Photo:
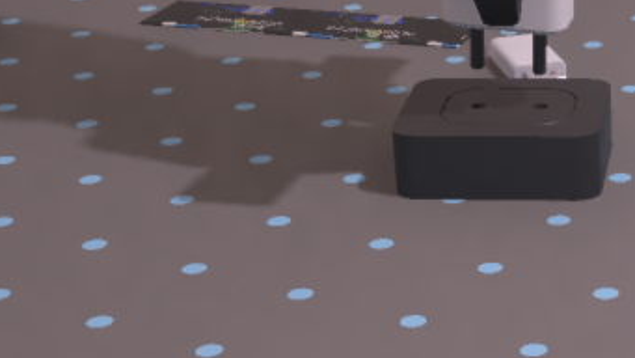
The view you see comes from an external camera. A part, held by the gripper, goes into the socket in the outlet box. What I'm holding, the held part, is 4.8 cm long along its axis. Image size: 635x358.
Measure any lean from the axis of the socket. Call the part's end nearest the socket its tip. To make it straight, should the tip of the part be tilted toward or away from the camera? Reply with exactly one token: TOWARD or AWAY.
TOWARD
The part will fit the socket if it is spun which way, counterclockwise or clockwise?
counterclockwise
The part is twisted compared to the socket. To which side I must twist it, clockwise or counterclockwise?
Counterclockwise
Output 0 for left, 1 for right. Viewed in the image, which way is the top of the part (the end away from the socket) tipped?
1
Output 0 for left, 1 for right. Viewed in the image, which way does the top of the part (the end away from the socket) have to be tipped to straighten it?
0
